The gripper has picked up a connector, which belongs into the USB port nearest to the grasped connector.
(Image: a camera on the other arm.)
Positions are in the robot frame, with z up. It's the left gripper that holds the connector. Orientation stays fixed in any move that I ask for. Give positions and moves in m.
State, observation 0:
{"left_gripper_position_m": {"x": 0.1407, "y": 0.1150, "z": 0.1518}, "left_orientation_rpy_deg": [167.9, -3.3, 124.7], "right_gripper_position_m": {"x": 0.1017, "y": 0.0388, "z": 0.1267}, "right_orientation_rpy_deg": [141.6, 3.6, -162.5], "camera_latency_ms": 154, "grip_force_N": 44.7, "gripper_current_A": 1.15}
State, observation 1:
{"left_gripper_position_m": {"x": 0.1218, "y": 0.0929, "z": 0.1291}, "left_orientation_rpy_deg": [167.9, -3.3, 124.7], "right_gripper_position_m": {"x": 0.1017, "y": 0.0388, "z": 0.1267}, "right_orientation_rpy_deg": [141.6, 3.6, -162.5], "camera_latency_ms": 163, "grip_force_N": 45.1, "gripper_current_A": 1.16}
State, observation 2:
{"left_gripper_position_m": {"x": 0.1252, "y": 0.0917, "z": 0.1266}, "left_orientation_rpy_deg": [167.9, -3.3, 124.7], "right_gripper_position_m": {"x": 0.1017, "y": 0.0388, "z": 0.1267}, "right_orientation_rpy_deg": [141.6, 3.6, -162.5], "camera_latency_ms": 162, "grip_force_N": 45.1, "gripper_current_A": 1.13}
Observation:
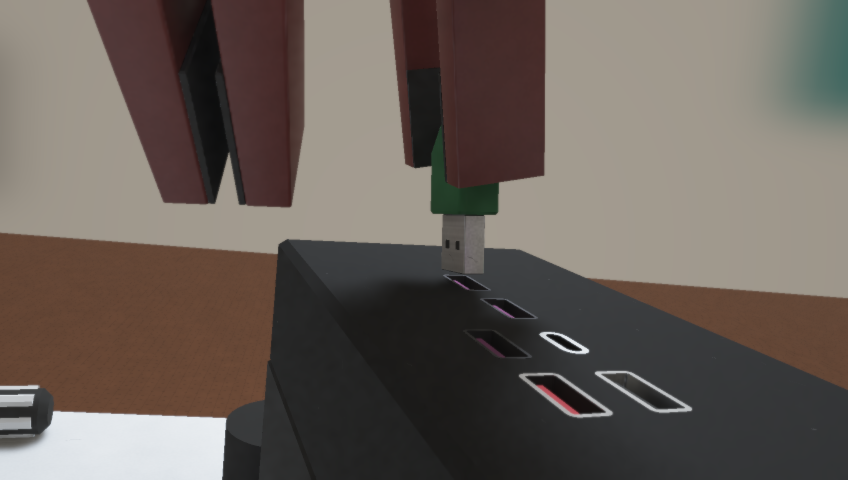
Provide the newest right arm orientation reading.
[141.6, 3.6, -162.5]
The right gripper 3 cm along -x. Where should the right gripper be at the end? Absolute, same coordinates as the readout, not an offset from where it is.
{"x": 0.0717, "y": 0.0388, "z": 0.1267}
